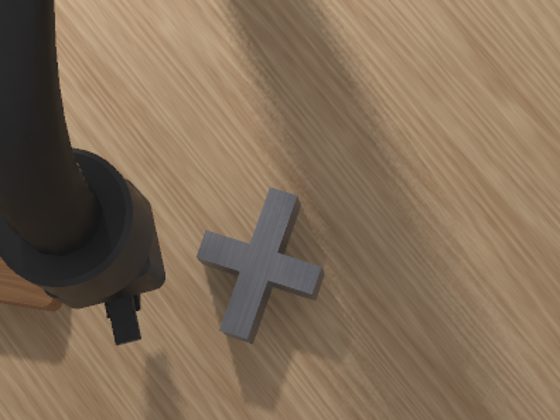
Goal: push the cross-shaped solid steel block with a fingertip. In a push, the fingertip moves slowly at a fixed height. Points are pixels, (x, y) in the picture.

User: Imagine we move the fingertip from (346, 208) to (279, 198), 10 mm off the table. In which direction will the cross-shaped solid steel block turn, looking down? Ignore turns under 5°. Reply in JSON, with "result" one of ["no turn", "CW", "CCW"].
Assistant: {"result": "CCW"}
